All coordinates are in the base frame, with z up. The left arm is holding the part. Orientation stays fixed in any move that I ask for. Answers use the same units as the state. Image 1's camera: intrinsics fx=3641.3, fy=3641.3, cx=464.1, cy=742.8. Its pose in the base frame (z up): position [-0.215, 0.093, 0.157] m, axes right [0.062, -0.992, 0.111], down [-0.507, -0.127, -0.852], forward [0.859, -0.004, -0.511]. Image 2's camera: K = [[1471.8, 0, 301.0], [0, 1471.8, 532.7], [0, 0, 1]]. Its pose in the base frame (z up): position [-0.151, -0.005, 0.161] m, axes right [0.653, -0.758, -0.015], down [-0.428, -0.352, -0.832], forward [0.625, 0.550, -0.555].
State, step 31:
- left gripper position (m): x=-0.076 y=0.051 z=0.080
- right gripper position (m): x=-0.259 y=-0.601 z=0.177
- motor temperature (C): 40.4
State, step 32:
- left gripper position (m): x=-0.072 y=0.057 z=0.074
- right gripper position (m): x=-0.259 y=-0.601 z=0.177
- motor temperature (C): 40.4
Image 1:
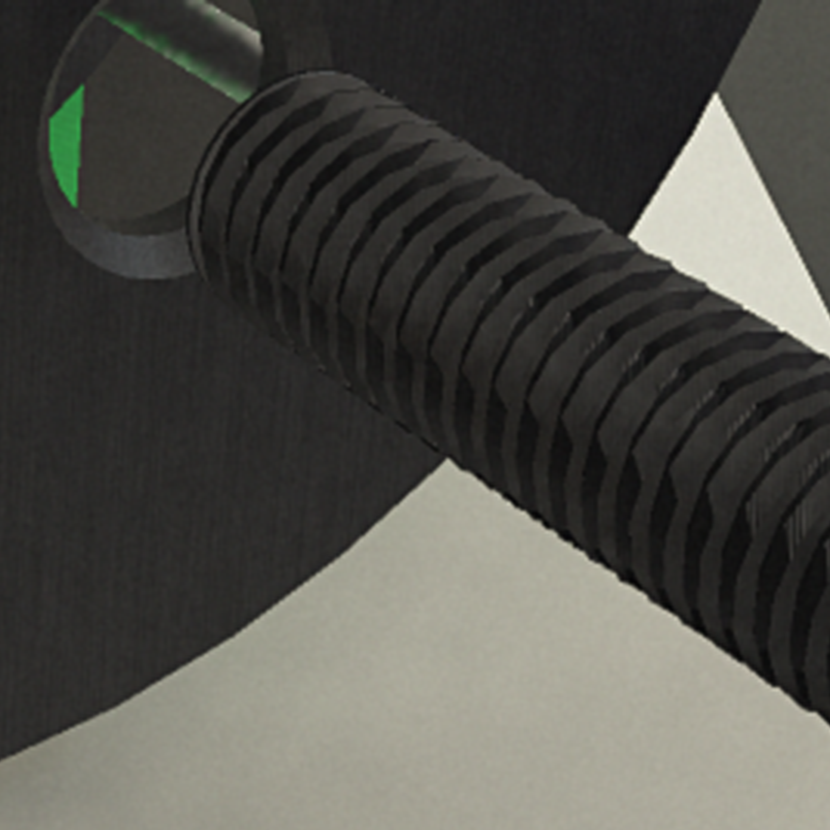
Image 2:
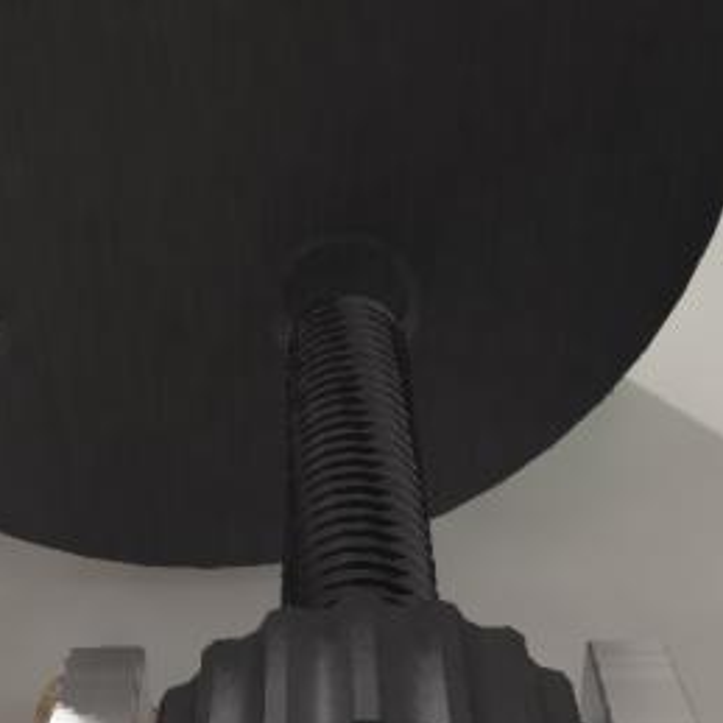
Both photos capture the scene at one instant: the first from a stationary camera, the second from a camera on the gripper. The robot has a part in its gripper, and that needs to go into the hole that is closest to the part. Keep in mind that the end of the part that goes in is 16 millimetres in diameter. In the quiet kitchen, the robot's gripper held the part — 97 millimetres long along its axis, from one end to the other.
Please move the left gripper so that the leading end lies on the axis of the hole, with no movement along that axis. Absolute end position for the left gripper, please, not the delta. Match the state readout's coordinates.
x=-0.072 y=0.057 z=0.075
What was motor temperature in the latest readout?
40.4 C
